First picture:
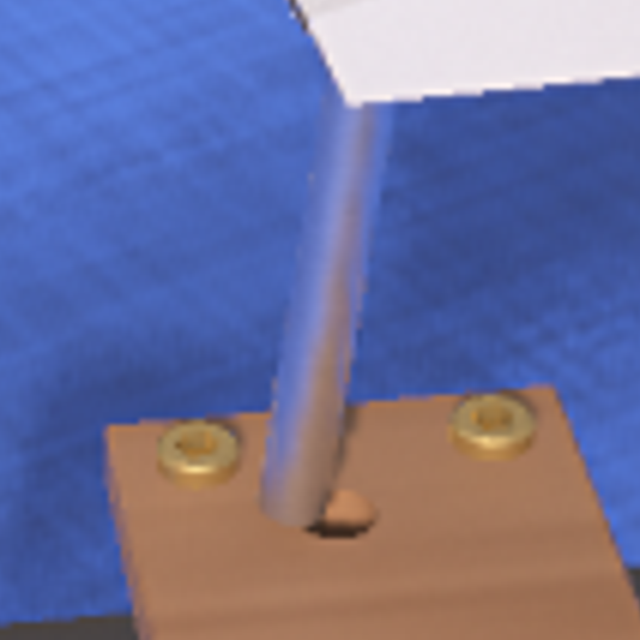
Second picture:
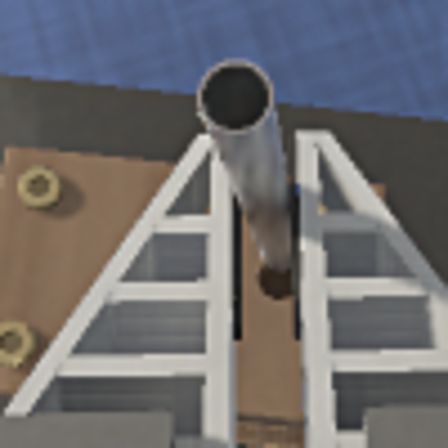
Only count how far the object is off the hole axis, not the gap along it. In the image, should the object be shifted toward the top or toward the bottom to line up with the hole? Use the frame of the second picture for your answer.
Toward the bottom
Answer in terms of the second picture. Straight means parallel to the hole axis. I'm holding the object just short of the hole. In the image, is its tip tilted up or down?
Up
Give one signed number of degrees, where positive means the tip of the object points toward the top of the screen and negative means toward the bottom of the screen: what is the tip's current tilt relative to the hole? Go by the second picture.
8
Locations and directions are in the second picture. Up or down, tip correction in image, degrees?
Down 8°
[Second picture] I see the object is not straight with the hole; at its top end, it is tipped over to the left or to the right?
It is tipped to the left.
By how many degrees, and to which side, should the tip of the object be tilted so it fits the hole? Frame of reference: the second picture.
2° to the left
